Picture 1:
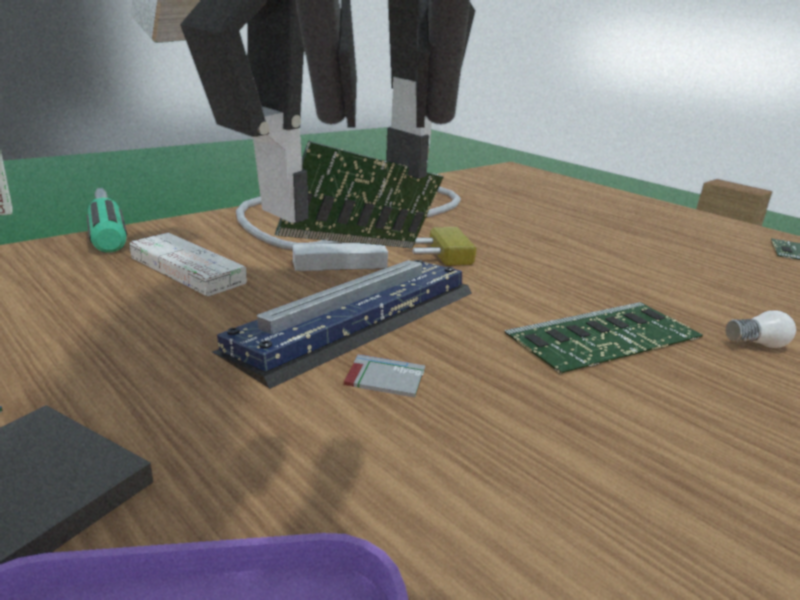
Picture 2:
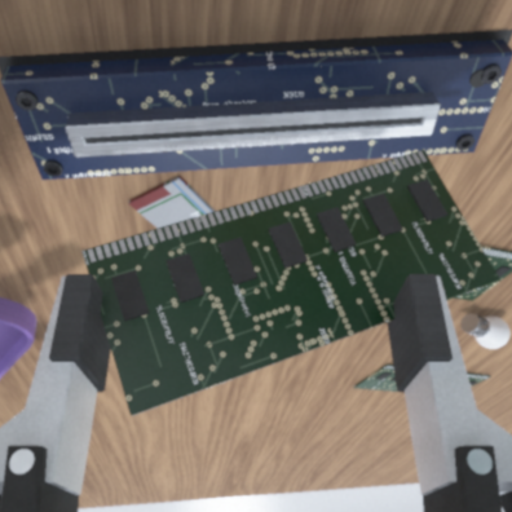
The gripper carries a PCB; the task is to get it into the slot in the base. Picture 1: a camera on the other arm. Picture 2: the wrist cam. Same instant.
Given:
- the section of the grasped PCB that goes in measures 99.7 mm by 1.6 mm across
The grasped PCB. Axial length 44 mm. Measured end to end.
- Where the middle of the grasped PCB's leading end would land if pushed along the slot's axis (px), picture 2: (256, 144)
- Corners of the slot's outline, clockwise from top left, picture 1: (273, 312), (406, 264), (409, 264), (276, 313)
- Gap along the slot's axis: 24 mm
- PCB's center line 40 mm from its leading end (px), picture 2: (323, 330)
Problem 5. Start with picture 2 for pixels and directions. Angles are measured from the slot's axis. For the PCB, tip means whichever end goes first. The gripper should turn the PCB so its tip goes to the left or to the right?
So the tip goes to the right.
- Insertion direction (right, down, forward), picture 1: [0.02, 0.94, 0.35]
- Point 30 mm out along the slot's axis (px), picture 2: (267, 200)
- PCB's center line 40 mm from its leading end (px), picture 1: (382, 167)
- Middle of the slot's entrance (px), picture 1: (348, 286)
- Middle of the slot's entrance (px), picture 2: (256, 131)
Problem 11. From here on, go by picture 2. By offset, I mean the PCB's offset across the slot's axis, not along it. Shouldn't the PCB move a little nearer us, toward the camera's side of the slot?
Yes
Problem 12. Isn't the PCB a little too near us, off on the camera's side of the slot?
No
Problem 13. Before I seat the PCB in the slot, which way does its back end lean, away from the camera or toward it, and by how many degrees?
Away from the camera, by 20 degrees.
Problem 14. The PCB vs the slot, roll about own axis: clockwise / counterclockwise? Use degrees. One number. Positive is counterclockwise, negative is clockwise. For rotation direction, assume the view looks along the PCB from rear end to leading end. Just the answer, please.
-1
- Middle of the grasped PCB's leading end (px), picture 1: (351, 242)
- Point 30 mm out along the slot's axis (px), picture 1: (345, 229)
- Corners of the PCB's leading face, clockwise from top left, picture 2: (91, 247), (415, 151), (413, 154), (93, 250)
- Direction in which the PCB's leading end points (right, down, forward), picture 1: [-0.39, 0.87, 0.31]
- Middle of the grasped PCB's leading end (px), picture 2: (264, 197)
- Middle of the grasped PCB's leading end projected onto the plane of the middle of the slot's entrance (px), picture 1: (354, 288)
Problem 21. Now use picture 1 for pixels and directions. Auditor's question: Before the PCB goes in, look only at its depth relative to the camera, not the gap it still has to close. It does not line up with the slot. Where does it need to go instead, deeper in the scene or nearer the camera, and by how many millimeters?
Deeper in the scene, 3 mm
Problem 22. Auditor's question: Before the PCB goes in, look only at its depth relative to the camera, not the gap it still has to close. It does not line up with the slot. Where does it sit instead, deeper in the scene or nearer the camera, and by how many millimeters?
Nearer the camera, 3 mm
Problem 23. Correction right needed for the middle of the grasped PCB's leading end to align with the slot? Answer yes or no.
No
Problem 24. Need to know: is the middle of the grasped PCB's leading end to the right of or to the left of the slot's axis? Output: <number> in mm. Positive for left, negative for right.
-3
